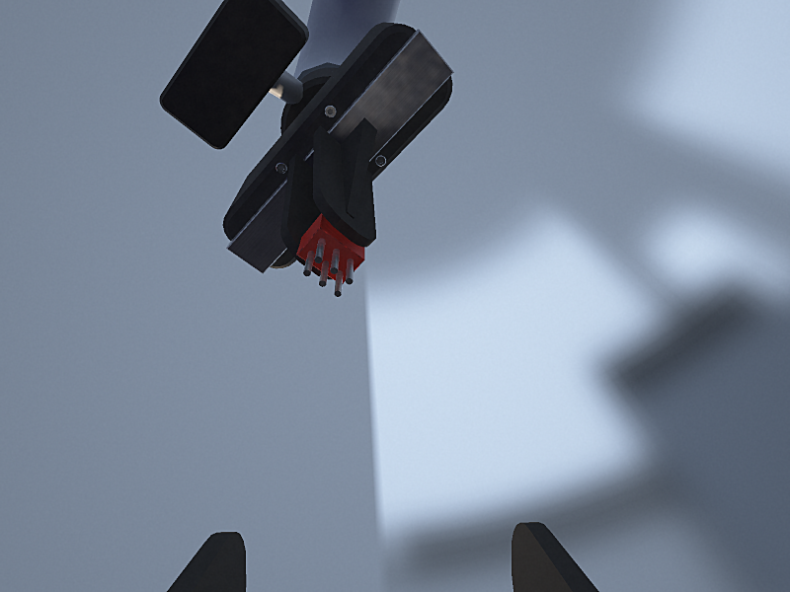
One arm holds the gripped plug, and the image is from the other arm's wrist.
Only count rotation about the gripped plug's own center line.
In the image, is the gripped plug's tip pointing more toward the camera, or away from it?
Toward

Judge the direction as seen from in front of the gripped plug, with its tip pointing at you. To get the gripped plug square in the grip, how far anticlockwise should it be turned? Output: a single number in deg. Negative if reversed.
-4
